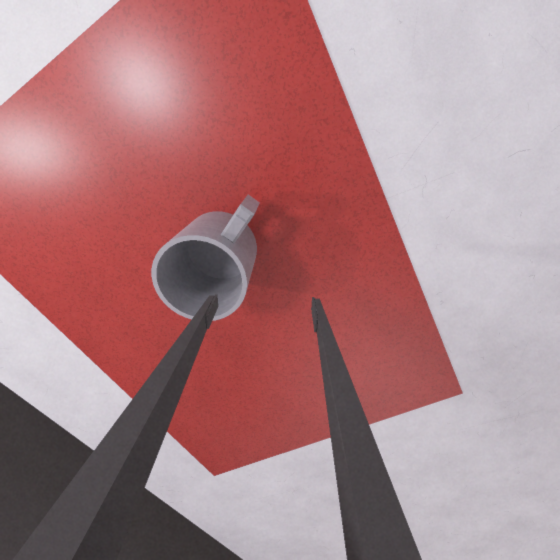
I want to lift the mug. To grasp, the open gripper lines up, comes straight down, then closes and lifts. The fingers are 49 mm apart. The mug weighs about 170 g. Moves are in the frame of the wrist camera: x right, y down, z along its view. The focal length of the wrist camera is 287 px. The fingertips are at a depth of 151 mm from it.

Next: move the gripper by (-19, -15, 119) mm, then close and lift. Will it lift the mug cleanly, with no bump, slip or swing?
Yes.

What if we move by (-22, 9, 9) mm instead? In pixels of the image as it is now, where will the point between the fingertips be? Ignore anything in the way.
(225, 317)

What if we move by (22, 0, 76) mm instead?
(297, 294)

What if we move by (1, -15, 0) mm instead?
(265, 272)

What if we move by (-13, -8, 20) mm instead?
(245, 285)
